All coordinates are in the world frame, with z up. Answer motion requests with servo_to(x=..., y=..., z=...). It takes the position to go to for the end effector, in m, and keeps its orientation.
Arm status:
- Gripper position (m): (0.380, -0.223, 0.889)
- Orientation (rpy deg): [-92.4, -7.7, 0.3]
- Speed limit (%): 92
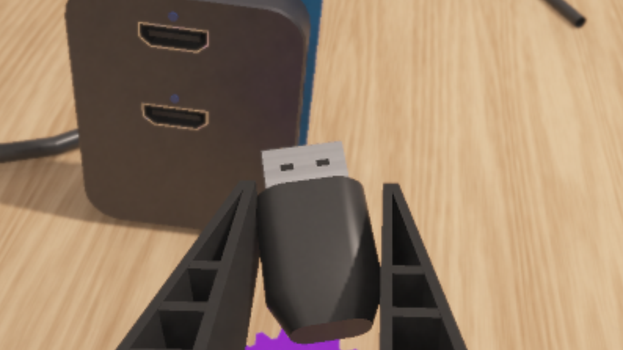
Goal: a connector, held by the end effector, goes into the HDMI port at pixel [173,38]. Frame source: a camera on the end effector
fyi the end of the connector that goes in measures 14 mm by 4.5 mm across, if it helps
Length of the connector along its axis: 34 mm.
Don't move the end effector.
servo_to(x=0.380, y=-0.223, z=0.889)
